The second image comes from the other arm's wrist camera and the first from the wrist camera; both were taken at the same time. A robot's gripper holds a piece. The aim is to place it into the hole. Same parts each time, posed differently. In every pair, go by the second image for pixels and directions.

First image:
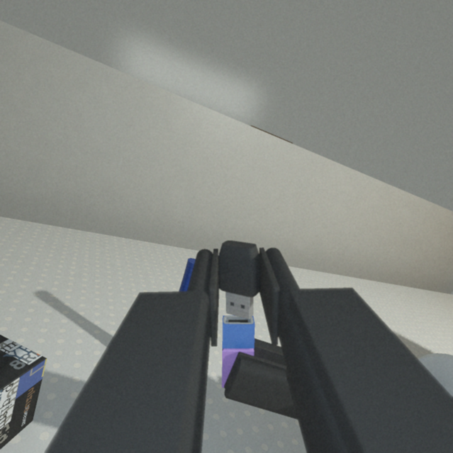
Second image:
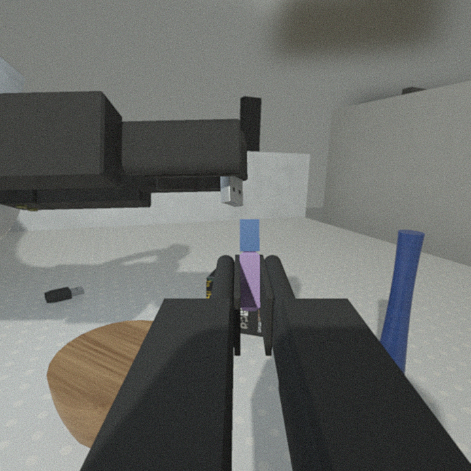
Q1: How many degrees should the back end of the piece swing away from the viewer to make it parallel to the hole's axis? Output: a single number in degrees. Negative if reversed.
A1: -2
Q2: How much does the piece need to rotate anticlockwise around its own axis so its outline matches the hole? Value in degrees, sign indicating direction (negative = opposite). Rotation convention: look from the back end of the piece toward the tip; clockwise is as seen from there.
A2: 28
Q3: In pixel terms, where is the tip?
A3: (232, 204)

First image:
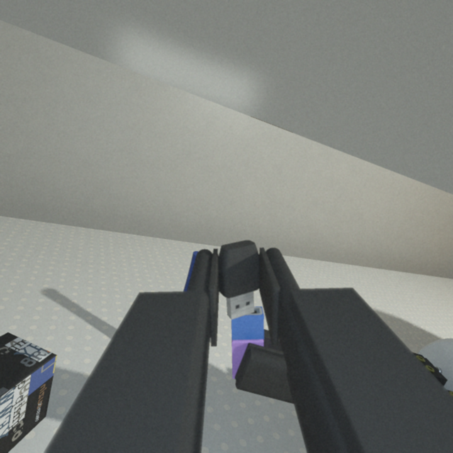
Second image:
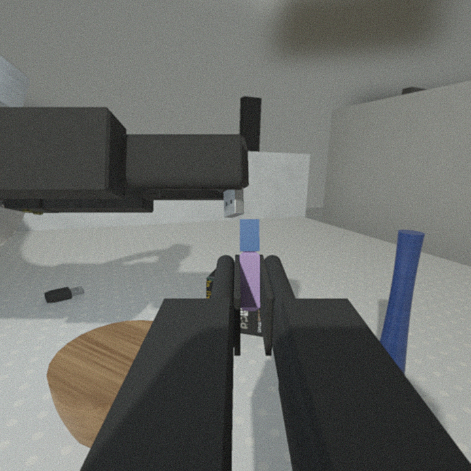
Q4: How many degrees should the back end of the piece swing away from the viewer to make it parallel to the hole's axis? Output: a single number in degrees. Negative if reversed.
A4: -1
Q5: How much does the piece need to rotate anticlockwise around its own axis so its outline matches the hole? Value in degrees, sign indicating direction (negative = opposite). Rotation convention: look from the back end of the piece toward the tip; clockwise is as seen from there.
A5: -26
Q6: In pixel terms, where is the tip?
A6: (233, 215)

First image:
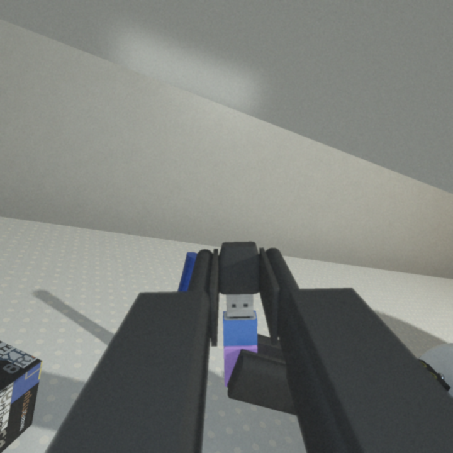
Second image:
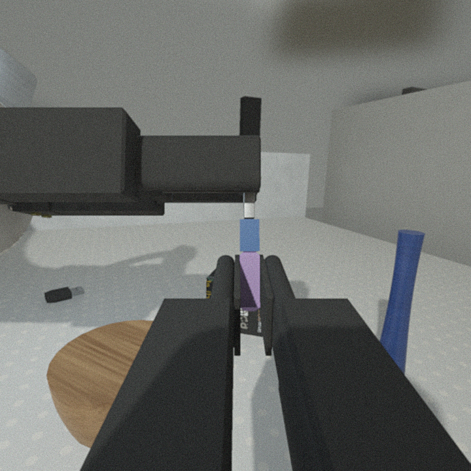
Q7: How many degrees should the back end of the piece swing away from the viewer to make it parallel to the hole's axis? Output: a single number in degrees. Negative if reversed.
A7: 0
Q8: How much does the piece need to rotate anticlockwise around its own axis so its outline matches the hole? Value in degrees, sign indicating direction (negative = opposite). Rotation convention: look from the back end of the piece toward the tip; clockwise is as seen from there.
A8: 0
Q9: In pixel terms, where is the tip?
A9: (248, 219)
